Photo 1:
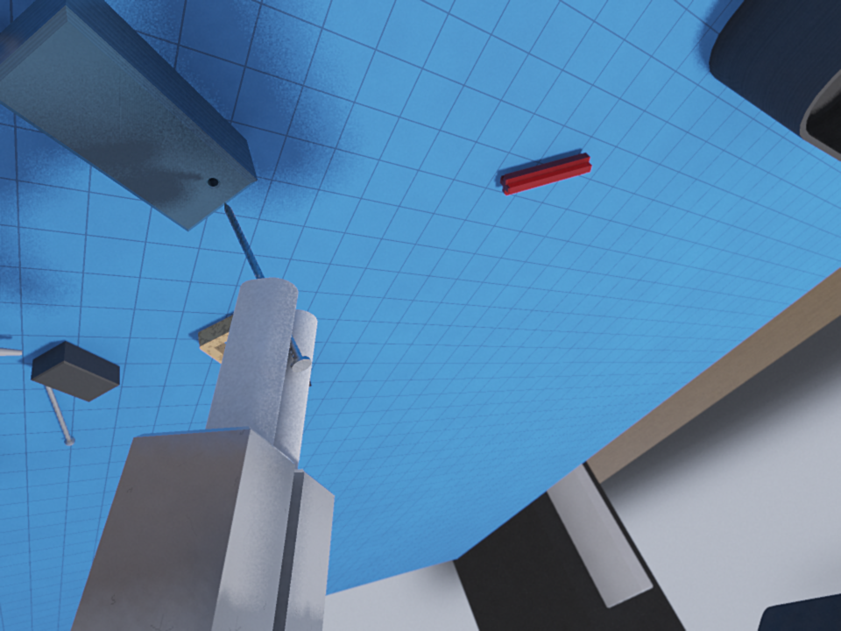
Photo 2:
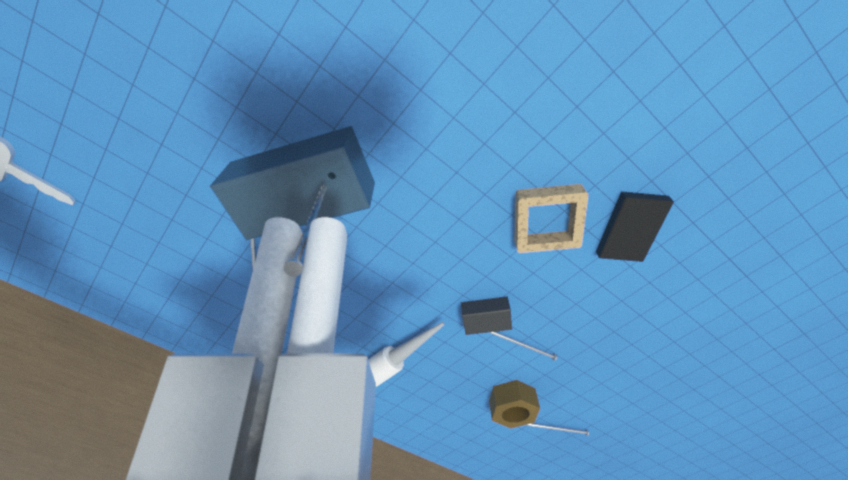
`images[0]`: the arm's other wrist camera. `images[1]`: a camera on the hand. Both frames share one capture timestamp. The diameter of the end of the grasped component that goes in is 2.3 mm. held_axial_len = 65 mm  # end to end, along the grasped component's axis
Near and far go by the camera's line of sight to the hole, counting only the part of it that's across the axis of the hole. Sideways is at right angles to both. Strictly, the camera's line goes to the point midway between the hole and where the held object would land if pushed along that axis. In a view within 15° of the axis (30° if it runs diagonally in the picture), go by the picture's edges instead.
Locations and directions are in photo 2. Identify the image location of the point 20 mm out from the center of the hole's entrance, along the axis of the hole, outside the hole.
(322, 200)
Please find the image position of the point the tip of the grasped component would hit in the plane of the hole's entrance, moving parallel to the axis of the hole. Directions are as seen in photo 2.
(330, 171)
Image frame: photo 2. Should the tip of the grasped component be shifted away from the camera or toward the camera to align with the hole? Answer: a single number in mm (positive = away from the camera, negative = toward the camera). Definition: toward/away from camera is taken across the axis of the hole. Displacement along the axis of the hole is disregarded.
2.1
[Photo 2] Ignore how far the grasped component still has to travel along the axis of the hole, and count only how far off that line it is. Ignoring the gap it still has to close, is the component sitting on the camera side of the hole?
Yes
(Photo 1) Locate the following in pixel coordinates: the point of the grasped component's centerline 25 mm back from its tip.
(250, 256)
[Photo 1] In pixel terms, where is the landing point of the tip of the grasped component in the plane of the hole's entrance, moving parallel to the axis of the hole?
(220, 179)
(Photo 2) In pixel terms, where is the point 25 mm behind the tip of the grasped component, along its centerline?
(315, 209)
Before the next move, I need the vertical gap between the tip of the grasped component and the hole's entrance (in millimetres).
11.9
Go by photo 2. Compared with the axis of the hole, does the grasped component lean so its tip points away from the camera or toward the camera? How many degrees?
9° away
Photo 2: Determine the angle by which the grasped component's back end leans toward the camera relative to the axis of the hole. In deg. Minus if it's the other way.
9
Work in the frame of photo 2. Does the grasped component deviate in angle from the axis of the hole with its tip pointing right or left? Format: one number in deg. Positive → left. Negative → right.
0
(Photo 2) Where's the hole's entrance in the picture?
(331, 176)
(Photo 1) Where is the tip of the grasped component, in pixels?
(224, 202)
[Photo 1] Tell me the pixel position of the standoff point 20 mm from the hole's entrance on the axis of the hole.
(220, 222)
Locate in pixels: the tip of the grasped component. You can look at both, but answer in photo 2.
(324, 184)
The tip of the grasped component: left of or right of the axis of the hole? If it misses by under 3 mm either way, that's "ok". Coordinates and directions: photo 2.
ok
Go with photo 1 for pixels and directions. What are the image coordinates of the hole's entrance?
(213, 183)
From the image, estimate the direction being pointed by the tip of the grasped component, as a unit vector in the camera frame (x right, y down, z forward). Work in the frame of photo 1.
[-0.48, -0.72, 0.50]
